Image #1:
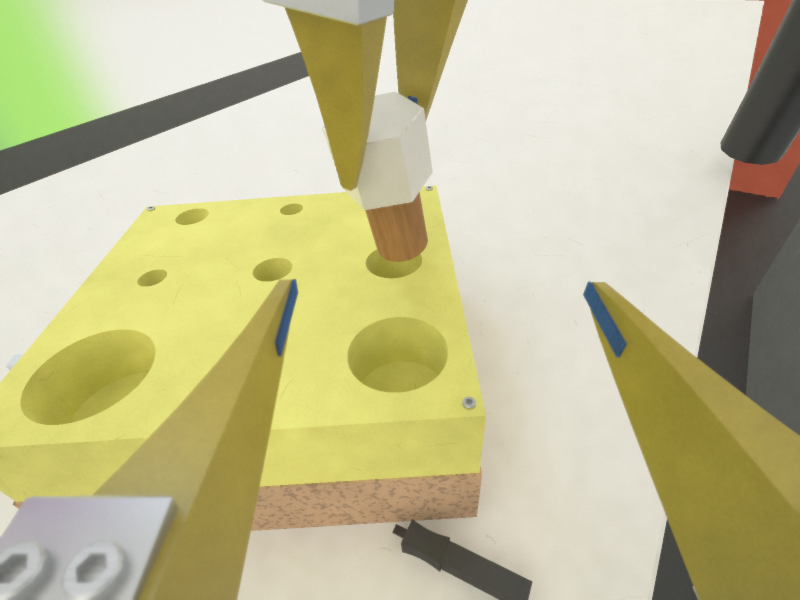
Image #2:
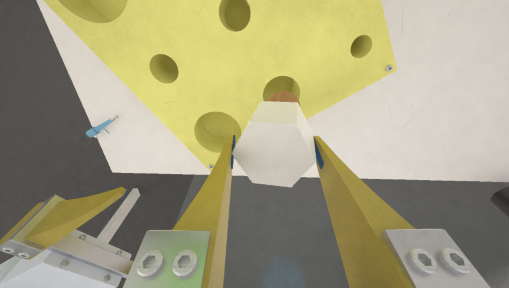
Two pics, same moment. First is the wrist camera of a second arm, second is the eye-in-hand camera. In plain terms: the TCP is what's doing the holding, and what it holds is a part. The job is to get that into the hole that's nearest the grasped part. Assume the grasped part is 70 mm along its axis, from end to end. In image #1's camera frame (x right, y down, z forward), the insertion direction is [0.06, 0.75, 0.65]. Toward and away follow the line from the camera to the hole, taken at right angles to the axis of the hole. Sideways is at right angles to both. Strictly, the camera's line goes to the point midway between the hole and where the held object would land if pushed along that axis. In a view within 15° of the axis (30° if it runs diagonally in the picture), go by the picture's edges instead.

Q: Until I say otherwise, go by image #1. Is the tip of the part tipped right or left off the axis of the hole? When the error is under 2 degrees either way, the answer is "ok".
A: Right
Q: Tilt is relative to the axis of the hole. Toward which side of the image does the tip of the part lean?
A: Right
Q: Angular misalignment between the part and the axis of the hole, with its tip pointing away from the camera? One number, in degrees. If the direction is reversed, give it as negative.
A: +10
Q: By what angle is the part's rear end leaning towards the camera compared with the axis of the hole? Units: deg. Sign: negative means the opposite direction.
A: +10
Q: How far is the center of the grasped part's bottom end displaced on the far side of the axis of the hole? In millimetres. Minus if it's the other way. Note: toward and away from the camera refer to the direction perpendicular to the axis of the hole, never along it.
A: -4
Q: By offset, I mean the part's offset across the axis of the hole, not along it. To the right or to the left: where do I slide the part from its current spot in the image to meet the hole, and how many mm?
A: To the left, 5 mm
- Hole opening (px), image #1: (393, 260)
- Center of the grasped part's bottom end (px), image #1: (402, 242)
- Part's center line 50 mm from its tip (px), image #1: (382, 160)
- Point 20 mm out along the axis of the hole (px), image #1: (391, 229)
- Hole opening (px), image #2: (281, 95)
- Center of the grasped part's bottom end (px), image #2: (282, 108)
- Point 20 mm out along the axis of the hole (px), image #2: (285, 103)
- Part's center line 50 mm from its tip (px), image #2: (276, 138)
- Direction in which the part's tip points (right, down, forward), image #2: [0.20, -0.50, 0.84]
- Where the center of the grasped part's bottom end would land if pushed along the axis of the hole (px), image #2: (280, 102)
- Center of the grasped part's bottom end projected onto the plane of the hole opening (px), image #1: (403, 263)
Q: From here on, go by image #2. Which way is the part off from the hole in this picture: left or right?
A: left
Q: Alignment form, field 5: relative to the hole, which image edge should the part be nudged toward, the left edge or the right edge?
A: Right edge
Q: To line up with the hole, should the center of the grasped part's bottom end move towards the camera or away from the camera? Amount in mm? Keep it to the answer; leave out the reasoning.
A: Towards, 6 mm
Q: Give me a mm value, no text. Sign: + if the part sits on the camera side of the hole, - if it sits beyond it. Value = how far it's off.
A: -6
